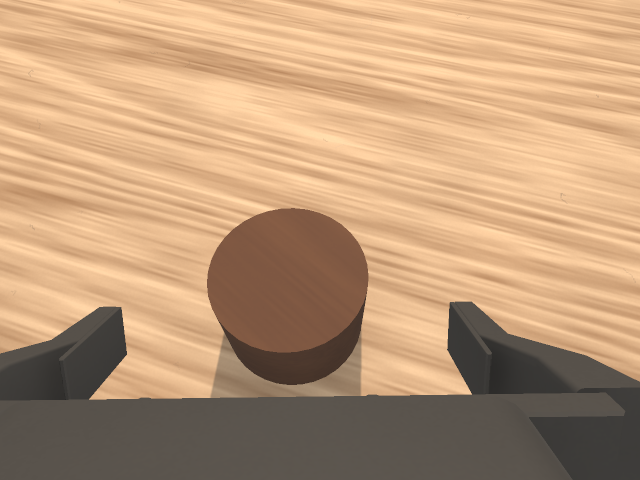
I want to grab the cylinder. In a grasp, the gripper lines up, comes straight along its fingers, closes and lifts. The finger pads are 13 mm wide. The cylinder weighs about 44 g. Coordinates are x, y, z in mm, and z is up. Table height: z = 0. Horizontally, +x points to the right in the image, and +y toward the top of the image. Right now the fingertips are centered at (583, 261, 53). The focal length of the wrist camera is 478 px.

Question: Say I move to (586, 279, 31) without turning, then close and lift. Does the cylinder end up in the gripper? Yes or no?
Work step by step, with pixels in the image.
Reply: Open fingertips: (169, 302) and (434, 298)
Their height above the table: 31 mm
Way in: clear.
The fingers overlap it by 13 mm from their tips.
Width at the pads: 50 mm
Once gripped, the pads press on it about 15° from head-on.
Weight: about 44 g
Center of mass: (291, 297)
The pads can hold that.
Answer: Yes
